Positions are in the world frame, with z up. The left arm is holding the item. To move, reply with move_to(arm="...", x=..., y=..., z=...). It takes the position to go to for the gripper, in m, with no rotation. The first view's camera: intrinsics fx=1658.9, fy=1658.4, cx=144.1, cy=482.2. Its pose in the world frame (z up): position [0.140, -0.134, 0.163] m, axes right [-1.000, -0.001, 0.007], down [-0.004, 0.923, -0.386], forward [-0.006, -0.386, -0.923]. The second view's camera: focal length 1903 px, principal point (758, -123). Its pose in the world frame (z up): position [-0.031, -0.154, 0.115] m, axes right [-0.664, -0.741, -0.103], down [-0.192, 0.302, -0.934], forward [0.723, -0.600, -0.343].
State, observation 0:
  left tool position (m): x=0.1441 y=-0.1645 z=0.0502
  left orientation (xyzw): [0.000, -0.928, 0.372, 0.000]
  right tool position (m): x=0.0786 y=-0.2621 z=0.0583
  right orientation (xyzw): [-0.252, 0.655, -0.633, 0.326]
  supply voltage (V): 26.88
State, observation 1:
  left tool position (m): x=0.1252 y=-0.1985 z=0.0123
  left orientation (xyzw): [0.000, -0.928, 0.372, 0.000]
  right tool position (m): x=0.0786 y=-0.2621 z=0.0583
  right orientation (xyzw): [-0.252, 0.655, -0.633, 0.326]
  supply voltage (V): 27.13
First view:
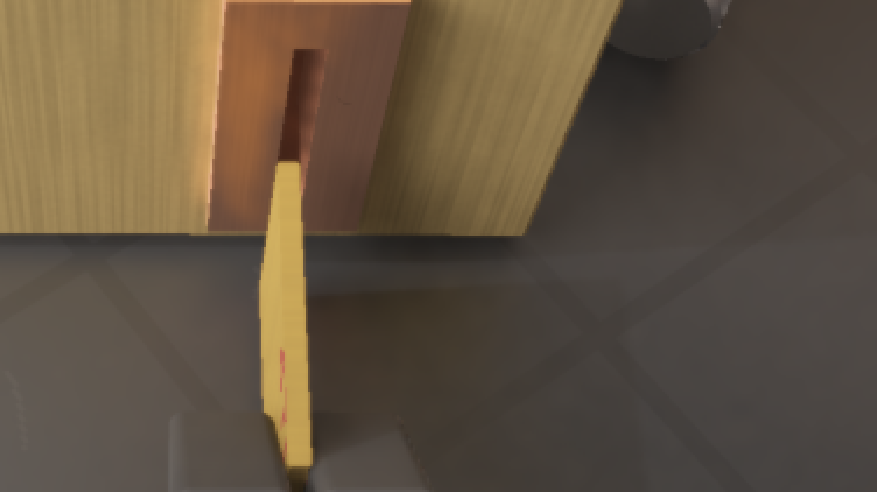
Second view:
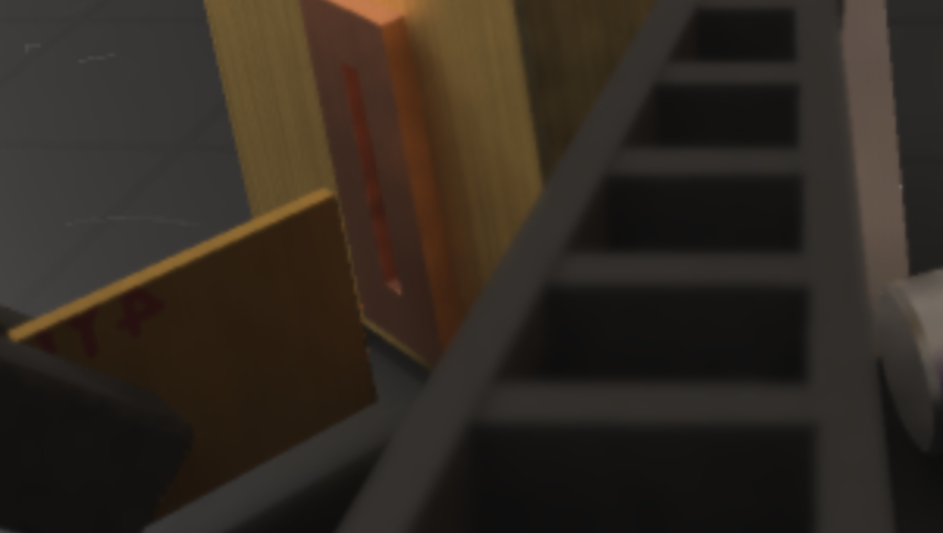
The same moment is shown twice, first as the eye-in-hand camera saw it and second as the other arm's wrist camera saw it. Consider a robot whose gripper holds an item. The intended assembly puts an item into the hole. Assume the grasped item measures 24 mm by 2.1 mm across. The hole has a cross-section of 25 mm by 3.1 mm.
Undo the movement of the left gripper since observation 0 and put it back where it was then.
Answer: move_to(arm="left", x=0.1441, y=-0.1645, z=0.0502)

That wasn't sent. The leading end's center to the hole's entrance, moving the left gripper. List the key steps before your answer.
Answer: Now at x=0.1252 y=-0.1985 z=0.0123
Move by x=-0.0011 y=-0.0038 z=0.0118
x: 0.1252 - 0.0011 = 0.1241
y: -0.1985 - 0.0038 = -0.2023
z: 0.0123 + 0.0118 = 0.0241
So: move_to(arm="left", x=0.1241, y=-0.2023, z=0.0241)

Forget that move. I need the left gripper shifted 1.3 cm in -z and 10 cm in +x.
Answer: move_to(arm="left", x=0.2252, y=-0.1985, z=-0.0007)
